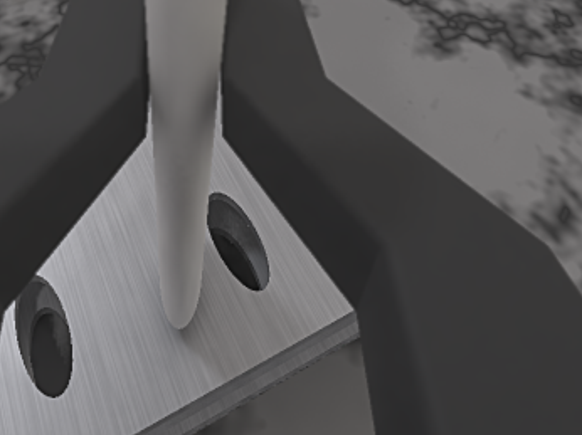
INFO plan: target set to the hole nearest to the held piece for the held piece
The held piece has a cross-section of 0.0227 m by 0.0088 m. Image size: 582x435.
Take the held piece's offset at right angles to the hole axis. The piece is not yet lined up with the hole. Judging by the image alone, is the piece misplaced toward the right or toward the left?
Toward the left
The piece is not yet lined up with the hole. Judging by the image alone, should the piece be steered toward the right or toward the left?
Toward the right
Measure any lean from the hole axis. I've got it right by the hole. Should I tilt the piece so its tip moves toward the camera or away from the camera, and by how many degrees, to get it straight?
Tip toward the camera, 5°
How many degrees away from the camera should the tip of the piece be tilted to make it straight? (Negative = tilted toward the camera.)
-5°
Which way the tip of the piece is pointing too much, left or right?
It points too much to the left.
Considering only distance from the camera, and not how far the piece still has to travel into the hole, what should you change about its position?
Move it farther from the camera
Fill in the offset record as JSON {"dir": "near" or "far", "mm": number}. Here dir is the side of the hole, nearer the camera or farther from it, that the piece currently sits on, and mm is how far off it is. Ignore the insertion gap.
{"dir": "near", "mm": 8.7}
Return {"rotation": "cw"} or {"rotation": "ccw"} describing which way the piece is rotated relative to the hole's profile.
{"rotation": "cw"}
